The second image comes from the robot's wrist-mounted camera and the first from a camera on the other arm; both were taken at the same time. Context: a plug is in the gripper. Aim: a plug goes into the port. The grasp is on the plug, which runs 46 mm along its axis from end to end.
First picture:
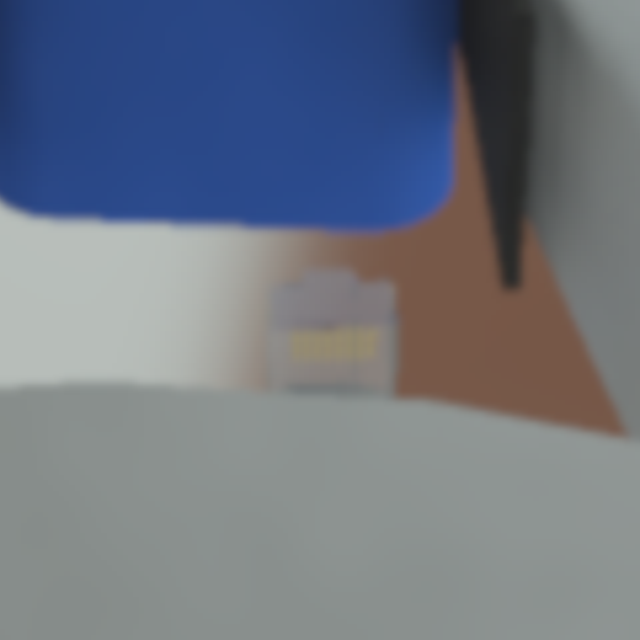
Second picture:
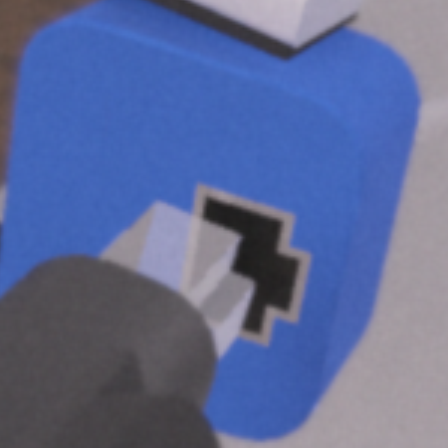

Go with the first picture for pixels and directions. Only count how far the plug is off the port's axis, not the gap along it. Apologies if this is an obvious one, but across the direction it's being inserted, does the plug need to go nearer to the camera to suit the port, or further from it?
nearer

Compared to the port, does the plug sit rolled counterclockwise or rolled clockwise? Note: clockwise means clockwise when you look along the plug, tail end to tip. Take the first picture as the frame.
Clockwise

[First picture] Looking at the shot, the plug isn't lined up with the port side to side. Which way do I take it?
Left

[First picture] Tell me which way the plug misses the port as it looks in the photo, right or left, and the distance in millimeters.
Right, 8.7 millimeters
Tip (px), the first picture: (331, 302)
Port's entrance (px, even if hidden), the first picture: (230, 88)
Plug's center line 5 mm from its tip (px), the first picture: (330, 345)
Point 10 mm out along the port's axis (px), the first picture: (232, 186)
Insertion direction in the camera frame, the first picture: [-0.02, -0.90, -0.43]
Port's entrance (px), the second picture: (234, 266)
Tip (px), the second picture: (181, 279)
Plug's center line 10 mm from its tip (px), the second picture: (136, 328)
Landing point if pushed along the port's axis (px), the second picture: (269, 190)
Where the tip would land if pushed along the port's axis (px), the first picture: (332, 80)

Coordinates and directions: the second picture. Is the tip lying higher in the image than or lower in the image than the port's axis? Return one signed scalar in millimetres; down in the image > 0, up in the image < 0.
-7.5

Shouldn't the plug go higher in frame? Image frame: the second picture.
No
